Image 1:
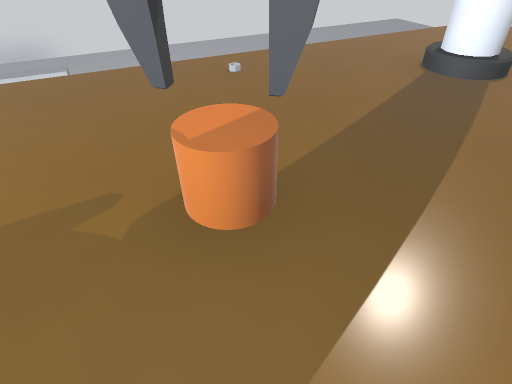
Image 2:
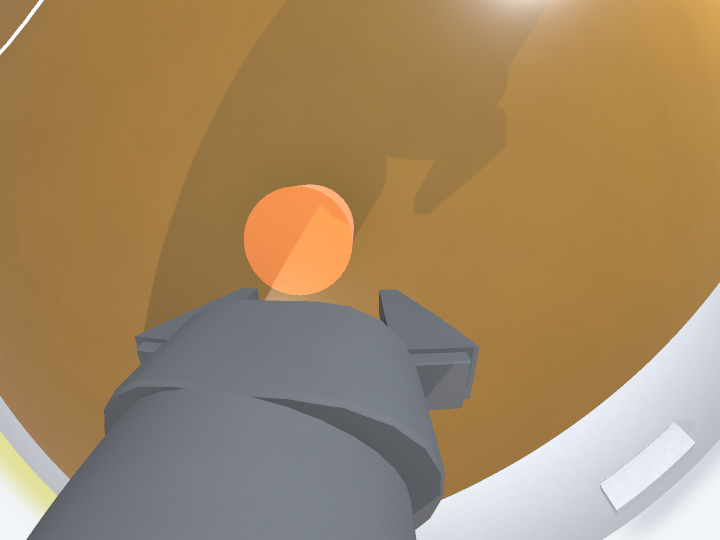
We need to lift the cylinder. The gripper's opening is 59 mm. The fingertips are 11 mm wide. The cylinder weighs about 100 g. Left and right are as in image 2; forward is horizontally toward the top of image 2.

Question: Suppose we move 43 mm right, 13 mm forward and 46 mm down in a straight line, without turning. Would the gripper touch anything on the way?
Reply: Yes
